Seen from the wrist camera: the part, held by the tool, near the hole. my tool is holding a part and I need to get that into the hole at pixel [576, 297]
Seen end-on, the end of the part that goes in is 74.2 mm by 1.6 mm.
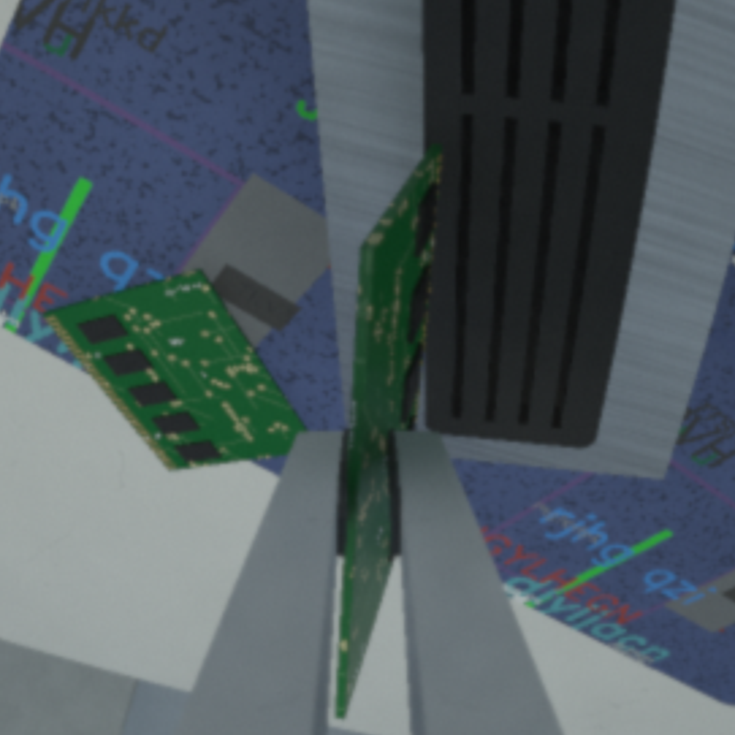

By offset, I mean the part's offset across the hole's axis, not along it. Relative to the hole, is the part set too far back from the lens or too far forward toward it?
Too far back from the lens, 3.9 mm.
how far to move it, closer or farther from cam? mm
closer, 3.9 mm
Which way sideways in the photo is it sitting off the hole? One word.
left
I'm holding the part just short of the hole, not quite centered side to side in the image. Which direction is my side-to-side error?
Leftward.
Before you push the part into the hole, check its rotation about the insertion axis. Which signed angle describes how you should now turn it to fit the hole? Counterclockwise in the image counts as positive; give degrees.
+2°
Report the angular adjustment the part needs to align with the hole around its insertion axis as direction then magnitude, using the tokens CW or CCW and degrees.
CCW 2
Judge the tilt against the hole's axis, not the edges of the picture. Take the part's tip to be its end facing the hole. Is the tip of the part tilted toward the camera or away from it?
away
